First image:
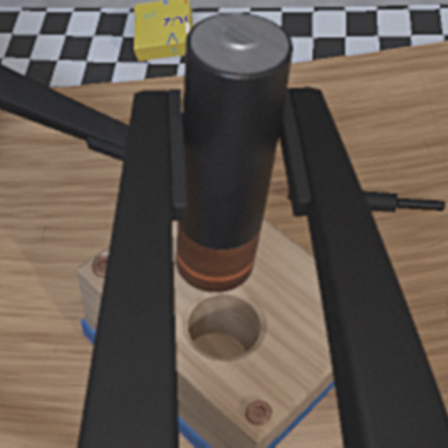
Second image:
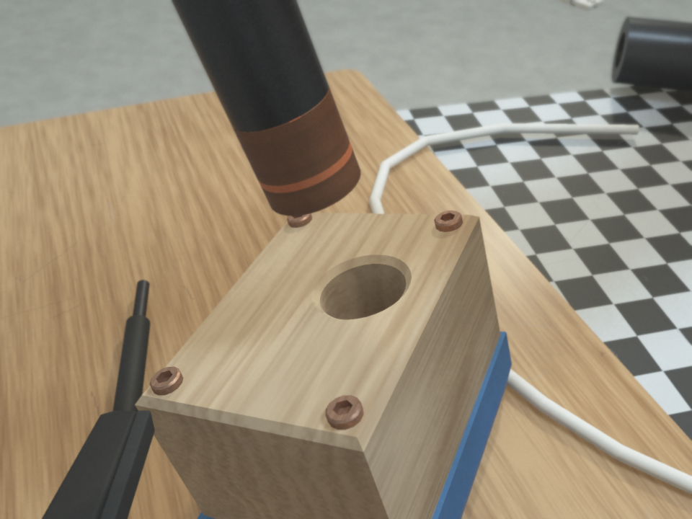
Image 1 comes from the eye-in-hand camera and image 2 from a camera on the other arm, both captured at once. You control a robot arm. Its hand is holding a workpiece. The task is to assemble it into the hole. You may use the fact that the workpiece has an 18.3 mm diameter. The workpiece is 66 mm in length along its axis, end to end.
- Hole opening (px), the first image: x=224, y=323
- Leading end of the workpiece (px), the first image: x=214, y=261
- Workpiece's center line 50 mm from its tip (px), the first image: x=233, y=107
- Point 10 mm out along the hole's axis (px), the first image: x=228, y=308
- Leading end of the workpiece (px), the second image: x=315, y=188
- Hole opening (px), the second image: x=360, y=285
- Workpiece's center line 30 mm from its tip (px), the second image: x=251, y=37
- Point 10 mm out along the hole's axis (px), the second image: x=349, y=248
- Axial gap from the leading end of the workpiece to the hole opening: 28.5 mm
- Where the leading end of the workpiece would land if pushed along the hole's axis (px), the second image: x=353, y=303
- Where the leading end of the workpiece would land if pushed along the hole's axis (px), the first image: x=205, y=311

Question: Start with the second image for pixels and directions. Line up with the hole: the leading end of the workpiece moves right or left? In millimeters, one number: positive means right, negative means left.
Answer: 2.7

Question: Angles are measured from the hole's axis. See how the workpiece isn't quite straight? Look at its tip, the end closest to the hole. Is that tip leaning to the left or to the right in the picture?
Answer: Right

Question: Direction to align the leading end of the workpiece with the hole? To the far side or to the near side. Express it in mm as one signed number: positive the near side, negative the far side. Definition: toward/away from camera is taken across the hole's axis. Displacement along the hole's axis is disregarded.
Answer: -5.6

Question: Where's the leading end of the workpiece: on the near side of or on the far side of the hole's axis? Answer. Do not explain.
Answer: Near side

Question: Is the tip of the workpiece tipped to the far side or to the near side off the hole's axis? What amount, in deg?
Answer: Far side, 1.2°

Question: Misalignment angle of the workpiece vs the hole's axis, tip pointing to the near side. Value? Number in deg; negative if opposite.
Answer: -1.2

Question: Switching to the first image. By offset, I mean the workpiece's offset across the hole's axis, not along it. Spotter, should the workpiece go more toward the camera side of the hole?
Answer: Yes

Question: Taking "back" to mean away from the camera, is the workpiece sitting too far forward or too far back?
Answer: too far back

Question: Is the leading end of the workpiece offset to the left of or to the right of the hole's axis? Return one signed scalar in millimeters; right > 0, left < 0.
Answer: -5.6

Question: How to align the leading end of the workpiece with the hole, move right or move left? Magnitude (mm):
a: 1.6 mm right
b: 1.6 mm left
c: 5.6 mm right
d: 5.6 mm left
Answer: c
